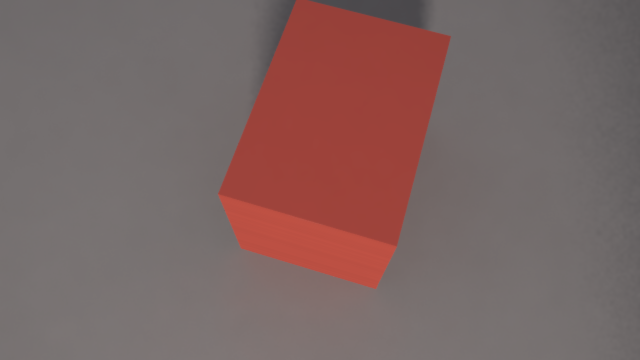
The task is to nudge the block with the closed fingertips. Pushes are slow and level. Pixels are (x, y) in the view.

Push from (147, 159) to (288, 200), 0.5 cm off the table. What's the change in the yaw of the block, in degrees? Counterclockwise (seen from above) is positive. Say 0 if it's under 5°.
22
